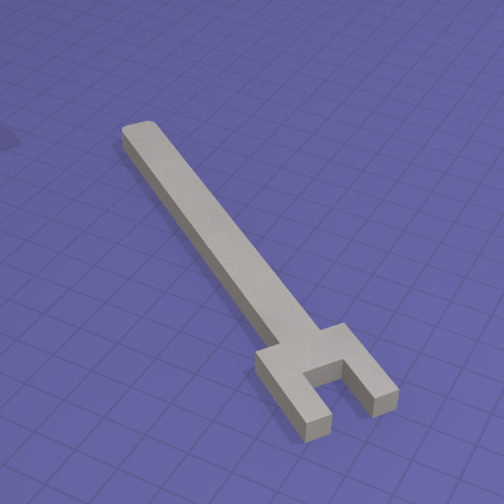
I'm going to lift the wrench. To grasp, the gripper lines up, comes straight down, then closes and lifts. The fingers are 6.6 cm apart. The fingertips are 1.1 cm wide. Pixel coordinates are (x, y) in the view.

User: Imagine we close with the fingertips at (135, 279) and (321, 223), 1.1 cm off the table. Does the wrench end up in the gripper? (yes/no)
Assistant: no
